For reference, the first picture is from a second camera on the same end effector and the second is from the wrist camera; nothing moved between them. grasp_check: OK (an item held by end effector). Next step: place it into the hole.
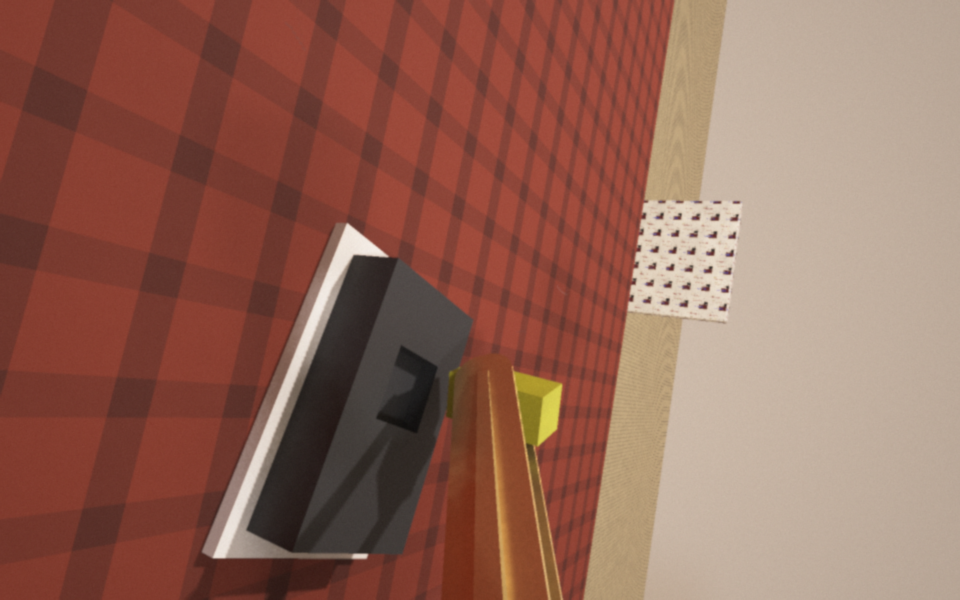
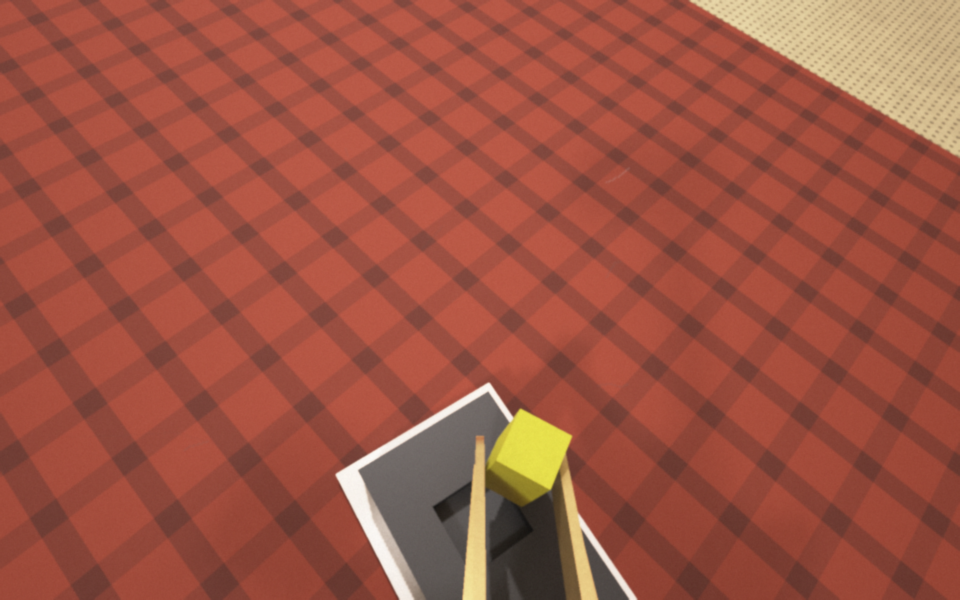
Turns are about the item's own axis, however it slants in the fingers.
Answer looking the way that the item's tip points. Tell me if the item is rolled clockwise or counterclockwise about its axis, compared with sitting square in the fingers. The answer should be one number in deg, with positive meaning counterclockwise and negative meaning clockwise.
-26
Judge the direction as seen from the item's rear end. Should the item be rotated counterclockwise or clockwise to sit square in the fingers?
Counterclockwise
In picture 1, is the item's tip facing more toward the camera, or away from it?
Away
